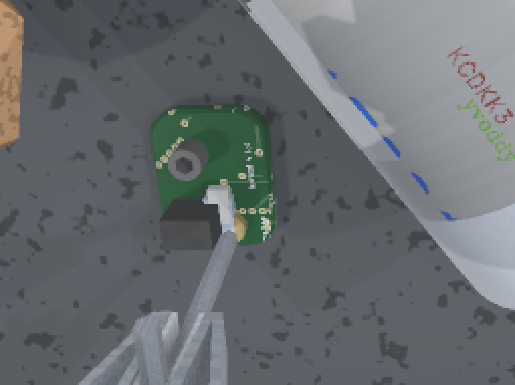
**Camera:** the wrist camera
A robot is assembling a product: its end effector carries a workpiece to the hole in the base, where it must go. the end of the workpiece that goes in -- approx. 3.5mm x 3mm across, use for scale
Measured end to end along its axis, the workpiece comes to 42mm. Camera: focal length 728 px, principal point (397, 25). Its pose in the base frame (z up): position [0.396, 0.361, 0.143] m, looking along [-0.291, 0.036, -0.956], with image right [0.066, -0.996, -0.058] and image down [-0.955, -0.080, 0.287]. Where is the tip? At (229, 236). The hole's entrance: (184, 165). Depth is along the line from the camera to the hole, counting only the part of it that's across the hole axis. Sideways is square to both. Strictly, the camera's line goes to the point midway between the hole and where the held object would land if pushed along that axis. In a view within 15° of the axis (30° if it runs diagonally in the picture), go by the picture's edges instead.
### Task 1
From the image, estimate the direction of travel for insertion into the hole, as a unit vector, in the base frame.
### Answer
[0.00, 0.00, -1.00]

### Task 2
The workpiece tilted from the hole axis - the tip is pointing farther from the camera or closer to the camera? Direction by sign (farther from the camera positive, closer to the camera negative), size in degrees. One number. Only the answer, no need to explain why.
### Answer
0

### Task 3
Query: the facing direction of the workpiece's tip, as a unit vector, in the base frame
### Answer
[0.02, 0.04, -1.00]

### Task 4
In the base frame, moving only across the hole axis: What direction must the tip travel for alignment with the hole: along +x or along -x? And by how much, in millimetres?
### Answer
+x, 5.8 mm

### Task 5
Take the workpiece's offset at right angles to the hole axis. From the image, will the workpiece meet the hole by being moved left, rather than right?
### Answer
Yes

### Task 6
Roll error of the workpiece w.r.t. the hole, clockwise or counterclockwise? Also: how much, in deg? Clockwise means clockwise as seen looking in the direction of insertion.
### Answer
Hard to tell from this view: probably between 25 degrees clockwise and 7 degrees counterclockwise. I'd look again from closer, or from another side.

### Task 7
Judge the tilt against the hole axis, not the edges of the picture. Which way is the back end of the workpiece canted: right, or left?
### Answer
It's canted right.

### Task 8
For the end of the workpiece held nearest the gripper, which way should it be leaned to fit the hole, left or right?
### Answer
left

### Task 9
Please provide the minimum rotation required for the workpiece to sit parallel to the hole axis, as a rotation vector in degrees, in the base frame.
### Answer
[-2, 1, 0]

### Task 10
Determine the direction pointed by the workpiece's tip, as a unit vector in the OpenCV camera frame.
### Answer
[0.02, -0.31, 0.95]

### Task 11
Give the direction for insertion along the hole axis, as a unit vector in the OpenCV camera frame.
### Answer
[0.06, -0.29, 0.96]

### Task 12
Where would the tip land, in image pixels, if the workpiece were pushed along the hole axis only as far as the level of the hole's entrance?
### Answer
(249, 196)
